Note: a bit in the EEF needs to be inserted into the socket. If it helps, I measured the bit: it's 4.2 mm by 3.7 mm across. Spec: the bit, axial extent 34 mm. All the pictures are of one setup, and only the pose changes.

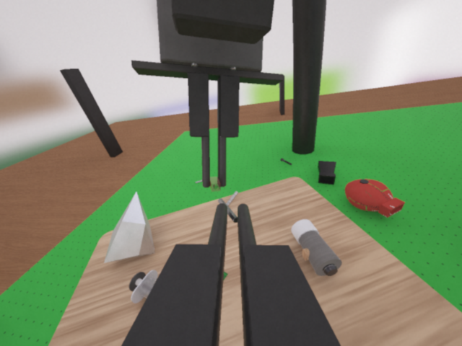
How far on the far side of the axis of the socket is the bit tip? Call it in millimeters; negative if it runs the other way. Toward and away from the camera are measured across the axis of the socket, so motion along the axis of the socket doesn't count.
+1.9

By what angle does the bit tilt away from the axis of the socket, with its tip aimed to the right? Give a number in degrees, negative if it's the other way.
-9
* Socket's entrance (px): (216, 187)
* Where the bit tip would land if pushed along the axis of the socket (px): (216, 189)

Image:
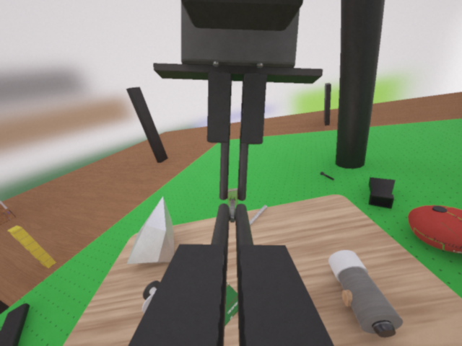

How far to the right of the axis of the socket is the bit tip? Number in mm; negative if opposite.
0.0

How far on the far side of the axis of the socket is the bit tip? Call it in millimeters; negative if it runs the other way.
0.0

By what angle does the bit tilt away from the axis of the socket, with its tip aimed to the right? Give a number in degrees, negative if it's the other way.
0
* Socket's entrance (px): (232, 200)
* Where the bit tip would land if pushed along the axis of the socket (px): (232, 200)

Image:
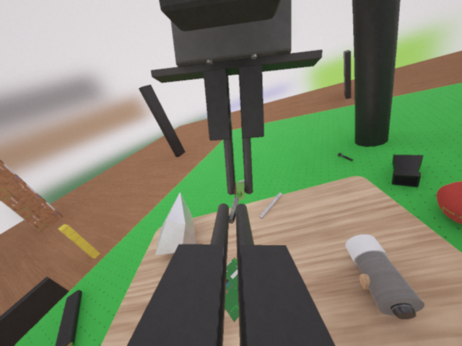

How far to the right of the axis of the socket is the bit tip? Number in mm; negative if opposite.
-1.9

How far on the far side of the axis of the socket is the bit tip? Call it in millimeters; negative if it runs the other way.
+0.5

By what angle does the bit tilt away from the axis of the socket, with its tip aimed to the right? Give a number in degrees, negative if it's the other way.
+2
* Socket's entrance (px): (239, 195)
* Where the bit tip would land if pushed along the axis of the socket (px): (237, 195)

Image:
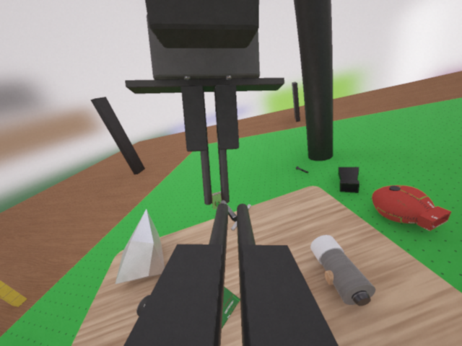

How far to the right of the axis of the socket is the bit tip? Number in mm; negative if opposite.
+4.7

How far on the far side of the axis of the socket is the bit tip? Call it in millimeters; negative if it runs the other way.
-4.6

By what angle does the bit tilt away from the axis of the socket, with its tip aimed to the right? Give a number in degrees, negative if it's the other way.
-10
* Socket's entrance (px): (217, 204)
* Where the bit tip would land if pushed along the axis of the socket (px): (222, 198)

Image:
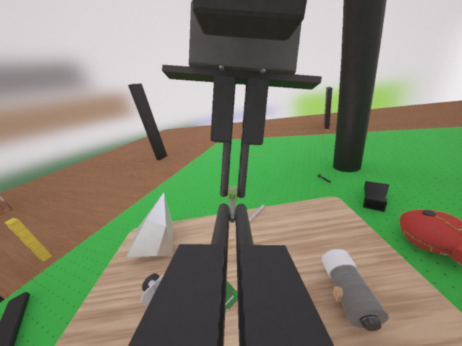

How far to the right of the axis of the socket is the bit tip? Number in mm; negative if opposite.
0.0

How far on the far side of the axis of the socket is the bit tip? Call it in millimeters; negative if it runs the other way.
-0.2

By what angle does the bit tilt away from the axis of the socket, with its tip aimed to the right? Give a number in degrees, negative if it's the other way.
0
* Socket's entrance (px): (232, 197)
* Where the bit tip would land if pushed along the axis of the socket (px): (232, 197)

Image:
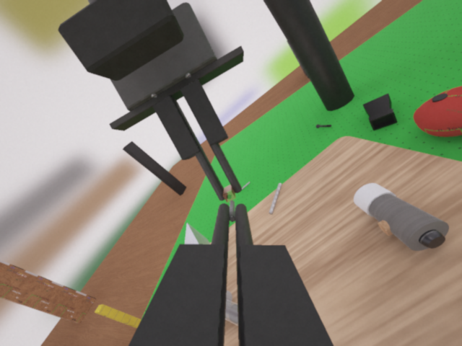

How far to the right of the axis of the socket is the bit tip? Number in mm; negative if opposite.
+2.7

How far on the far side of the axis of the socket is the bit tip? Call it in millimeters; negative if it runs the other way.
+1.1

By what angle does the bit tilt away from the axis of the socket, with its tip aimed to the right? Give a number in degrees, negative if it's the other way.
-1
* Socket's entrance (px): (229, 196)
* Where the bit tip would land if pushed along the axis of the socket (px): (232, 198)
